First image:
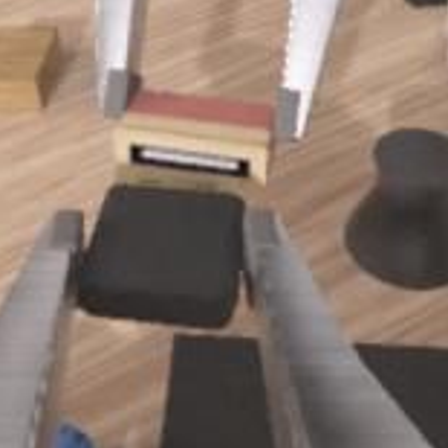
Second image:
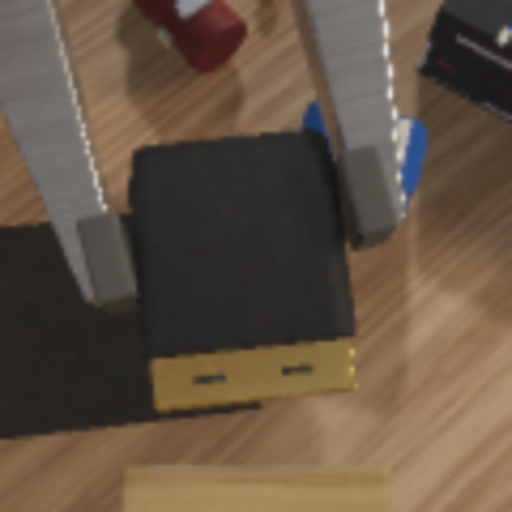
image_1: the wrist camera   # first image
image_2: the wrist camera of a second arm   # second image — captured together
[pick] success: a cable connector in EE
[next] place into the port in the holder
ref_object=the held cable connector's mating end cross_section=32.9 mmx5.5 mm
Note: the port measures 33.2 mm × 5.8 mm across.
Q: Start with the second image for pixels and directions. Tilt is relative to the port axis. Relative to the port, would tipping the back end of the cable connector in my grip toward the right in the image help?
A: Yes
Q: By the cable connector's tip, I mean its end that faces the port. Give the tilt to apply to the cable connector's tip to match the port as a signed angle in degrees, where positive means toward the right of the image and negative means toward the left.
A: -6°
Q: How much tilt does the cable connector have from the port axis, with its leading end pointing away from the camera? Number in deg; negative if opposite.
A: -1
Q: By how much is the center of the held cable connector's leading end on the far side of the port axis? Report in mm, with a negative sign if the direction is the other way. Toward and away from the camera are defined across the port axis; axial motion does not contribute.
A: -0.1
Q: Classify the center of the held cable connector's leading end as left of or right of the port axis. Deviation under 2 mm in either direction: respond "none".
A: none
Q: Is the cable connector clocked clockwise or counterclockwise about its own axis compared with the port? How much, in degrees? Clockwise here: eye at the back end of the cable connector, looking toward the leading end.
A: 0 degrees
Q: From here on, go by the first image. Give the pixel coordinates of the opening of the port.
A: (188, 161)
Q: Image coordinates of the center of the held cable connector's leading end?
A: (179, 183)
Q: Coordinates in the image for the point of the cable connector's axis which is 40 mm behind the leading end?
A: (156, 294)
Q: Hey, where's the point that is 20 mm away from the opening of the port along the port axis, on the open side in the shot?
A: (171, 204)
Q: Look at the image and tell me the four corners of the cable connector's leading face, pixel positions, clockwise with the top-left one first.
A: (117, 169), (243, 179), (242, 197), (118, 187)
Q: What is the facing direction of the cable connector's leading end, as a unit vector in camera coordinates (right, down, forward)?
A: [0.16, -0.46, 0.88]
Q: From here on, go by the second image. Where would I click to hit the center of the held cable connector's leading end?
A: (255, 400)
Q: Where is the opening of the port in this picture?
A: (255, 466)
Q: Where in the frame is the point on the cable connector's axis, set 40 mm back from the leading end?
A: (230, 166)
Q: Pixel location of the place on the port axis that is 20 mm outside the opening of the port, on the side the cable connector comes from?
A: (255, 344)
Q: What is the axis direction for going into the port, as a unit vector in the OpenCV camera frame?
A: [0.00, 0.99, -0.15]
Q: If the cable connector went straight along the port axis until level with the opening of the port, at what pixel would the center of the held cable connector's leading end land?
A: (255, 466)
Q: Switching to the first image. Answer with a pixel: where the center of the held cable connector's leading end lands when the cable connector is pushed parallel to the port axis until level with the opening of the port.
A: (188, 161)
